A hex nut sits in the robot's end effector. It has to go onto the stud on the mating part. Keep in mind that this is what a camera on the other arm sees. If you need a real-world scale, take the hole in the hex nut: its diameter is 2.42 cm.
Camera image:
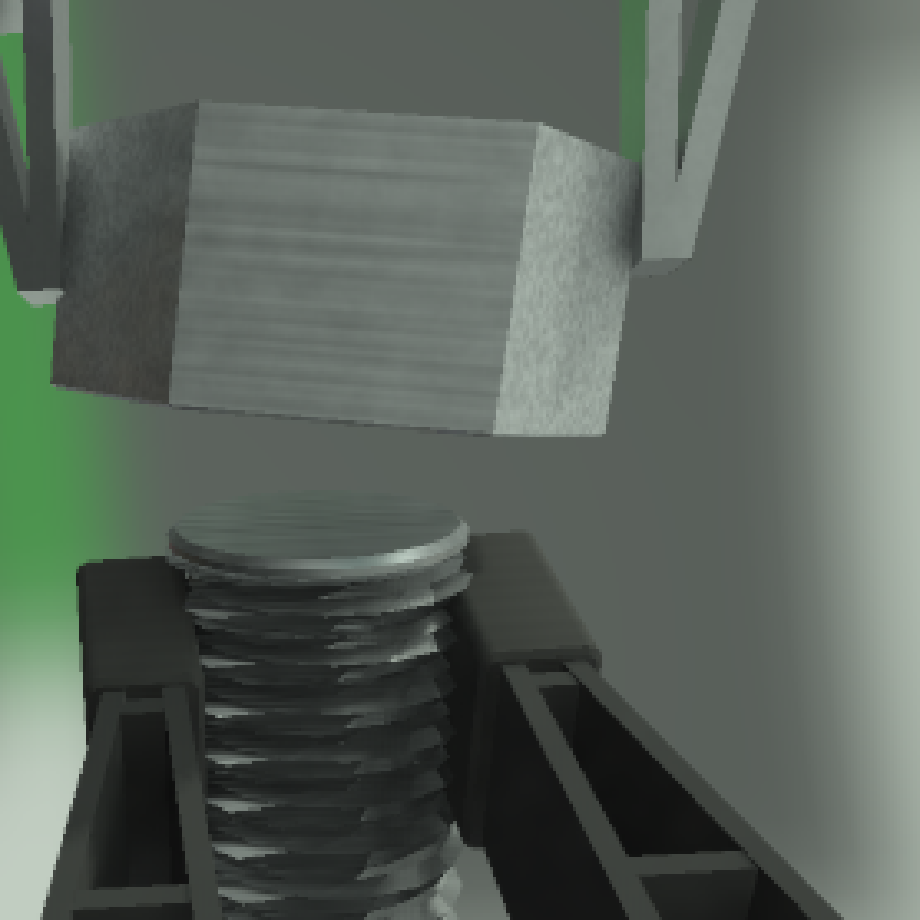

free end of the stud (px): [315, 521]
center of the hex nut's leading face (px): [320, 411]
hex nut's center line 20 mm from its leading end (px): [352, 152]
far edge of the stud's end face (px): [315, 490]
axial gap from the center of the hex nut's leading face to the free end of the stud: 7.2 mm
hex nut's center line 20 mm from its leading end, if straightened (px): [321, 150]
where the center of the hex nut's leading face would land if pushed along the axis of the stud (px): [320, 498]
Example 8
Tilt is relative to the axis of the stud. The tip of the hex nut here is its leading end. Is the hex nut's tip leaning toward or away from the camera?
It's leaning toward the camera.
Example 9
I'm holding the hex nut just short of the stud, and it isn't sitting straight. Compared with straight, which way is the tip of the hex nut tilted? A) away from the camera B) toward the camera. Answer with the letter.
B
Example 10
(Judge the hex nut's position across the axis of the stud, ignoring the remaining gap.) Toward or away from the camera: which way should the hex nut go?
Toward the camera
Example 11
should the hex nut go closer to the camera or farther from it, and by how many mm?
closer to the camera, 7.8 mm
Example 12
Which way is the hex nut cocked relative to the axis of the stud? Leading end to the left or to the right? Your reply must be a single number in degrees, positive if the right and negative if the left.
-7
